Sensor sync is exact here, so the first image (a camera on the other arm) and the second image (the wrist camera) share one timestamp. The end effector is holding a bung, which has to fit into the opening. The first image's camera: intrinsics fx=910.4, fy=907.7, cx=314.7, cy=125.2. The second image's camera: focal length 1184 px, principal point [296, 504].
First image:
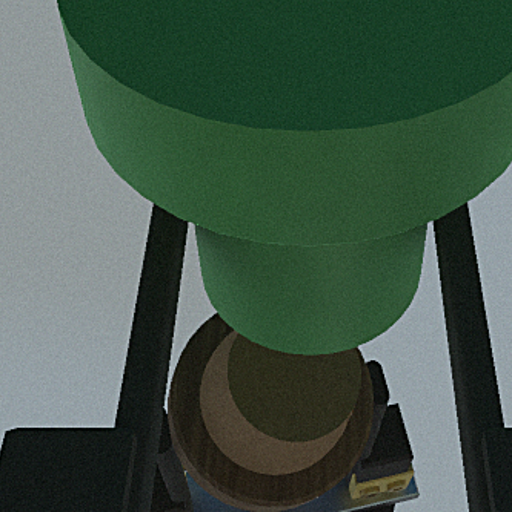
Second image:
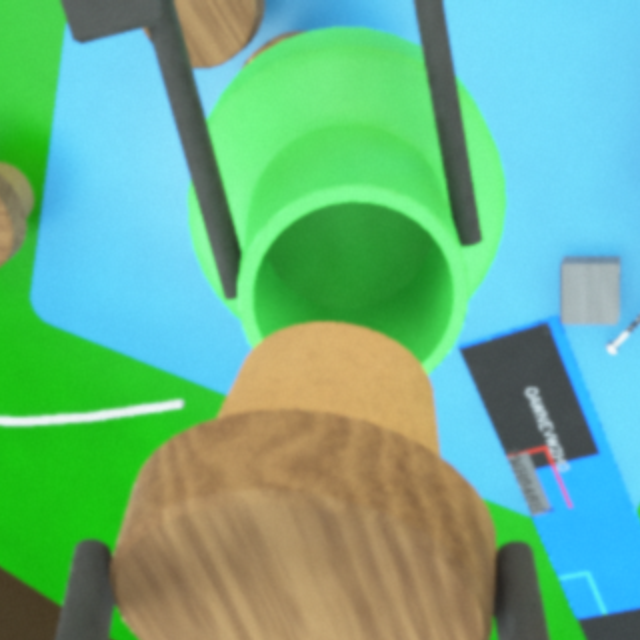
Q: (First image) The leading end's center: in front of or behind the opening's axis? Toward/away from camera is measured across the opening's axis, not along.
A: In front
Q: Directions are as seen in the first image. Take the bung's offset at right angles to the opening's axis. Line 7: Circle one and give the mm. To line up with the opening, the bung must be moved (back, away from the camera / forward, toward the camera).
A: Back, away from the camera, 1.0 mm
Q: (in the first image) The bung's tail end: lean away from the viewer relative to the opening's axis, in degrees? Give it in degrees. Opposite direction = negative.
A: 17
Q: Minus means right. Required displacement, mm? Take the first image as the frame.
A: -3.3 mm
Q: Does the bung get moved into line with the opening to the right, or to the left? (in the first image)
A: right
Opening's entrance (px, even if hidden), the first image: [311, 259]
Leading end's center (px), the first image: [295, 370]
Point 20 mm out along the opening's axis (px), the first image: [311, 325]
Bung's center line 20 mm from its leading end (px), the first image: [277, 392]
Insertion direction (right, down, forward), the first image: [0.00, -0.71, -0.70]
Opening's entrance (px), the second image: [353, 300]
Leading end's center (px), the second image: [335, 396]
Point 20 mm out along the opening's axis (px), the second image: [357, 353]
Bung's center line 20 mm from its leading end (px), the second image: [315, 511]
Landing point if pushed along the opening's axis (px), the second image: [332, 298]
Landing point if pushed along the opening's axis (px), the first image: [292, 264]
